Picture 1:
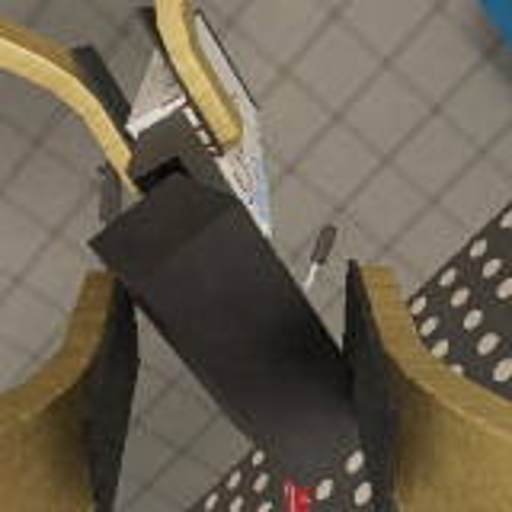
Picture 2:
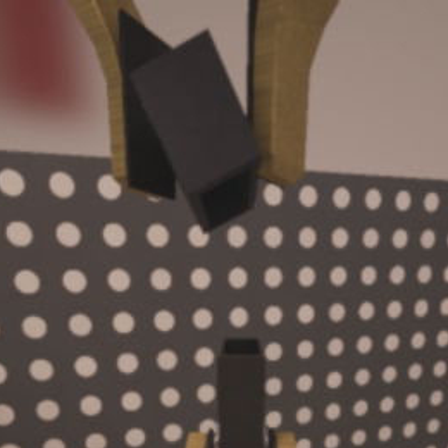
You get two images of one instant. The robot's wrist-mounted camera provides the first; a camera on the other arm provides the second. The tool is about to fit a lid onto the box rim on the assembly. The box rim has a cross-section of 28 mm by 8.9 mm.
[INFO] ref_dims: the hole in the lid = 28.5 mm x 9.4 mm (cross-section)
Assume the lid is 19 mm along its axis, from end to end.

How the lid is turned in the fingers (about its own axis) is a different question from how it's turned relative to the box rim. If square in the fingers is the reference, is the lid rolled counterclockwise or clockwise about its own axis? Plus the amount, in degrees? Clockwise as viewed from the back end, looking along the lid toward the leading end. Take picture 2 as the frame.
counterclockwise, 33°
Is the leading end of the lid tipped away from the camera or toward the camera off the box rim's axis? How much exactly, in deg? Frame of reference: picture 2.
toward, 4°
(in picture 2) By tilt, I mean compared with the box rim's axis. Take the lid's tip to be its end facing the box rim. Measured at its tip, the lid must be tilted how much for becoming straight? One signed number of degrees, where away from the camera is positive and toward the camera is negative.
+4°
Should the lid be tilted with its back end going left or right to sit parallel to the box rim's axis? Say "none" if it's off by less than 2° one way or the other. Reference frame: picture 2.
right
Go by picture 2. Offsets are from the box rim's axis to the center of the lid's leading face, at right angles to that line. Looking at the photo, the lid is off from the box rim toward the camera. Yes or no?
Yes
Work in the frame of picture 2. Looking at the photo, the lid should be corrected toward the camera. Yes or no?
No
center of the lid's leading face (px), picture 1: (204, 304)
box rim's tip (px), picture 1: (198, 231)
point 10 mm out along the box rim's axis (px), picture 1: (196, 259)
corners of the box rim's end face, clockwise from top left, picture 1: (124, 172), (174, 144), (266, 285), (220, 310)
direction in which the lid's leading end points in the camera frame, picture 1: [-0.44, -0.24, 0.86]
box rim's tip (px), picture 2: (241, 345)
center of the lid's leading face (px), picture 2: (227, 203)
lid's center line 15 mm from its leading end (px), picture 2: (191, 124)
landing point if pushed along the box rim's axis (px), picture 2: (228, 346)
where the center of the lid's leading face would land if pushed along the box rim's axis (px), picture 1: (208, 217)
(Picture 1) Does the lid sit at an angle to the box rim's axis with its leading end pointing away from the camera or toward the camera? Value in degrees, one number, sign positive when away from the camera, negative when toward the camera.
13
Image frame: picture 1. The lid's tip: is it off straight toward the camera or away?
Away, by 13°.
